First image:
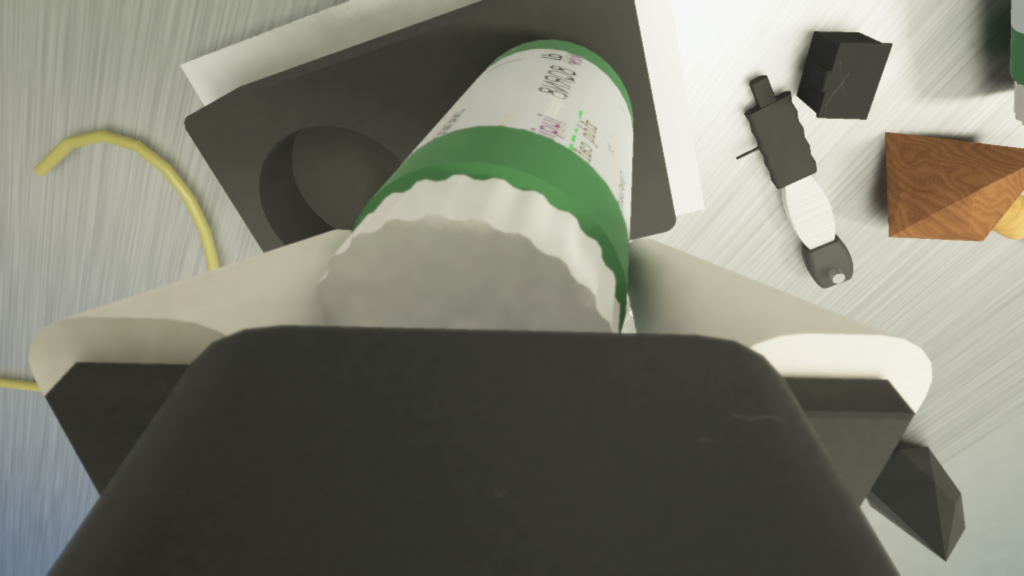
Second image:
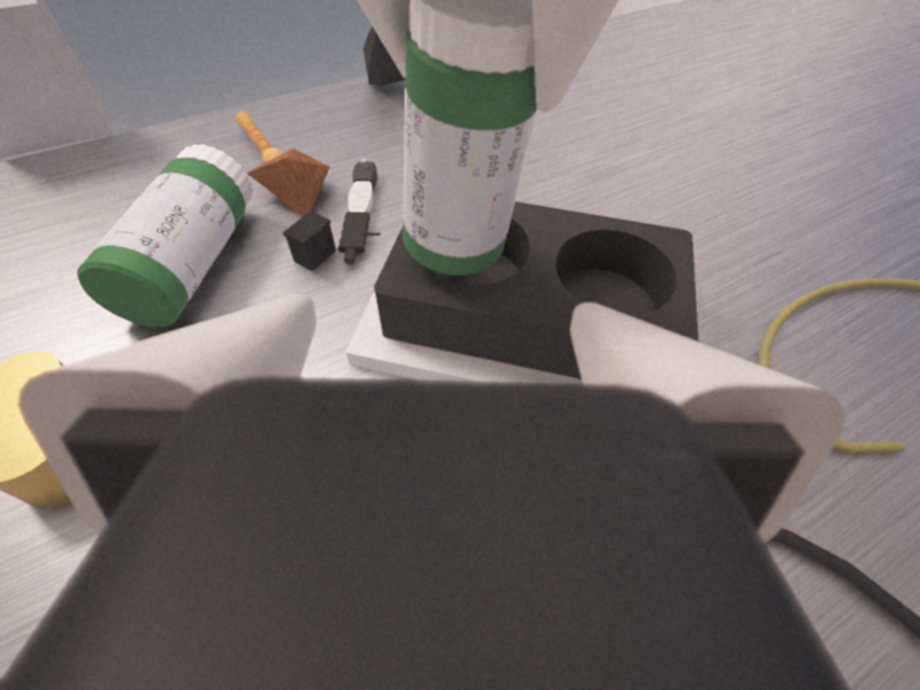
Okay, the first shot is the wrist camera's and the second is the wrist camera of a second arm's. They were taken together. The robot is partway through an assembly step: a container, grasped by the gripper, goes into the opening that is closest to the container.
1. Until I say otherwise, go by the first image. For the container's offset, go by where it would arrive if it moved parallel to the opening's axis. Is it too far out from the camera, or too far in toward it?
Too far in toward the camera, 11.7 mm.
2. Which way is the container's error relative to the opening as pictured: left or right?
Right
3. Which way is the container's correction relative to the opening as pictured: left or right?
Left
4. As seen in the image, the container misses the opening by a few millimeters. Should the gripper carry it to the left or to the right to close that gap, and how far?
To the left, 2.8 mm
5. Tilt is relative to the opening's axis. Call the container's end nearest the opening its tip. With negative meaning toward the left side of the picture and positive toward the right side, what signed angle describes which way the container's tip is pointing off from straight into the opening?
+5.7°
